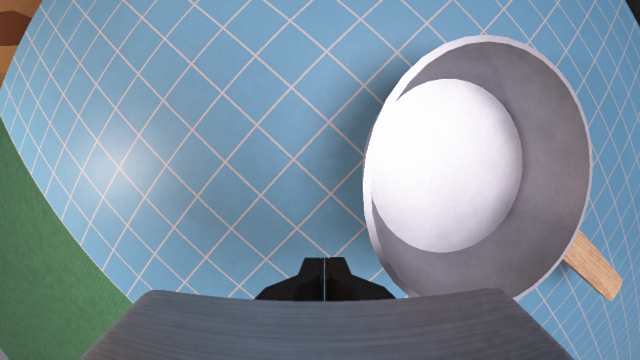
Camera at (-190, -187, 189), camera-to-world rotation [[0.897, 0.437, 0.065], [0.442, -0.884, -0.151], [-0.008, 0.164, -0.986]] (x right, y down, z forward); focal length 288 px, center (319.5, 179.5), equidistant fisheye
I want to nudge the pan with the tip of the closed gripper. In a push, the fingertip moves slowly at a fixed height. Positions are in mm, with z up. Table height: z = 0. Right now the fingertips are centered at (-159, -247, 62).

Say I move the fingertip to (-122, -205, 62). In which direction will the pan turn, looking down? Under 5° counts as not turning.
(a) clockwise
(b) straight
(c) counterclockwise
b

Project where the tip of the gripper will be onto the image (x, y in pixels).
(430, 230)

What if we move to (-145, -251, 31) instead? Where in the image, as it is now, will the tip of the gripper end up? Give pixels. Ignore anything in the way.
(343, 264)

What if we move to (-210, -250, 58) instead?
(230, 232)

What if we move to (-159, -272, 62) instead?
(303, 310)

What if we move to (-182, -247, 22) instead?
(291, 228)

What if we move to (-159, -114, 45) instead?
(434, 40)

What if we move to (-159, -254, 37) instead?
(318, 263)

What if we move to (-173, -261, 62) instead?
(287, 284)
